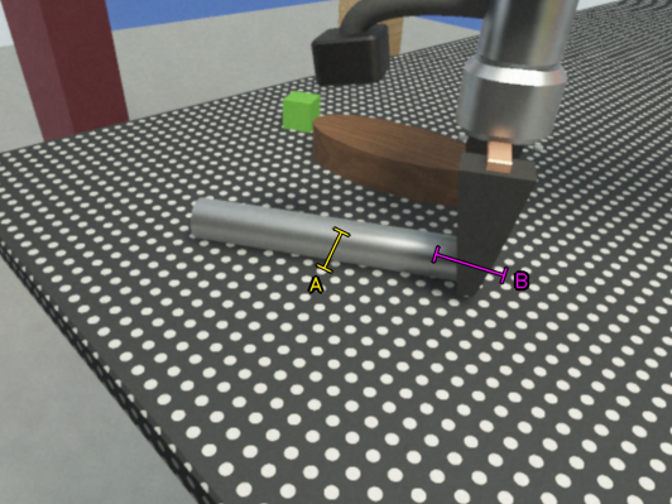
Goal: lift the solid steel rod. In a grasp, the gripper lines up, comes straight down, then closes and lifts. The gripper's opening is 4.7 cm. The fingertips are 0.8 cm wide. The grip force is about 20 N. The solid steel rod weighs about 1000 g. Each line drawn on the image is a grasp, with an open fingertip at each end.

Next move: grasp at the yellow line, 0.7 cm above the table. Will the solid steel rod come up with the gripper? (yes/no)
yes
